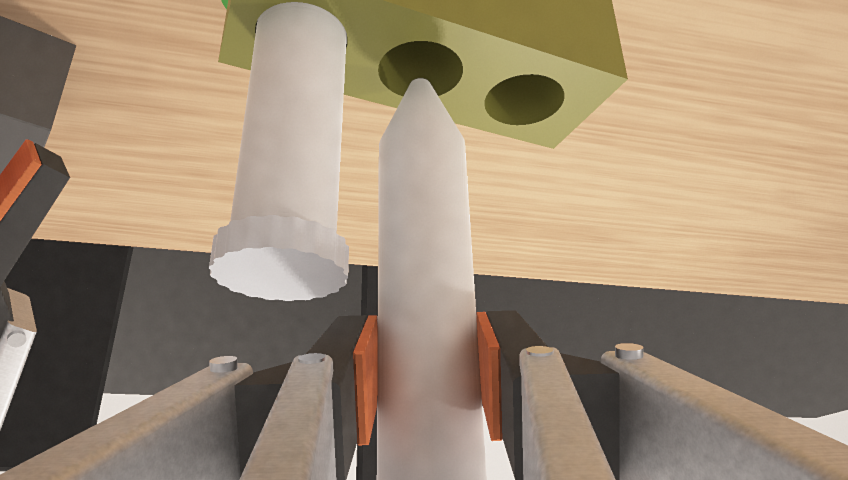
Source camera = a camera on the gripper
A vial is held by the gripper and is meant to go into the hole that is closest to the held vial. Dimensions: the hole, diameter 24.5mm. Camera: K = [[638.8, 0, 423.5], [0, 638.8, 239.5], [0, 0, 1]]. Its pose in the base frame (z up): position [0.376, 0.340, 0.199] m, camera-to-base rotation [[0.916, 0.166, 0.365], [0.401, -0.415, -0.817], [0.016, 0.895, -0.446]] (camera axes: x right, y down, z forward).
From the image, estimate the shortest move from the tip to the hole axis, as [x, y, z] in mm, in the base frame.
[-1.2, 3.1, 0.0]

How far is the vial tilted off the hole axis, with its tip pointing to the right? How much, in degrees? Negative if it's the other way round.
-1

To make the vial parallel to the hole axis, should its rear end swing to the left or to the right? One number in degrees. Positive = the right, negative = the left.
-1

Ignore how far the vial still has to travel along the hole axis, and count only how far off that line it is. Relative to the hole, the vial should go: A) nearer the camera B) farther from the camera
A

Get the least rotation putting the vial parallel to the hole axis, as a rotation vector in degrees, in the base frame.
[0, -1, 0]

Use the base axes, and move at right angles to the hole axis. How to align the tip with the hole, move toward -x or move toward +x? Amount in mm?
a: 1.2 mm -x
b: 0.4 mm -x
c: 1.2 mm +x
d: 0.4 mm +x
a

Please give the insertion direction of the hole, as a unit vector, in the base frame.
[0.00, 0.00, -1.00]

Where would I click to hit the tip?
[420, 85]

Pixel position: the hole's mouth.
[420, 71]

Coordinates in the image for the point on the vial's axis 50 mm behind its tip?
[424, 239]

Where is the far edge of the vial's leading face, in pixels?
[420, 91]

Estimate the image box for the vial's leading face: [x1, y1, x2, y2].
[410, 78, 430, 91]

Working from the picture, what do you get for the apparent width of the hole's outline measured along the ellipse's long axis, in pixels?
85 px

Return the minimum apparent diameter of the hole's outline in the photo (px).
58 px

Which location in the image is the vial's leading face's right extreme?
[430, 84]

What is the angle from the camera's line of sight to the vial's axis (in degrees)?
50°

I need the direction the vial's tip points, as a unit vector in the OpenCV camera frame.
[-0.03, -0.90, 0.44]

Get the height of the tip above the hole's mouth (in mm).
2.2 mm

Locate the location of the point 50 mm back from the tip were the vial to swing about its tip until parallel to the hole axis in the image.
[422, 238]
